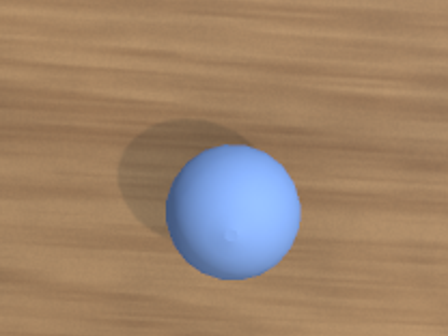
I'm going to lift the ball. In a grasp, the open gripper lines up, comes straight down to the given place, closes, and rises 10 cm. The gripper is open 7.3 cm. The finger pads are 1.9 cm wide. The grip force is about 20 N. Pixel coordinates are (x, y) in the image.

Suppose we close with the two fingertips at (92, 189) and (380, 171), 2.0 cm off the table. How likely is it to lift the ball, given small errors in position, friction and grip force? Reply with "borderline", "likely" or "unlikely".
likely
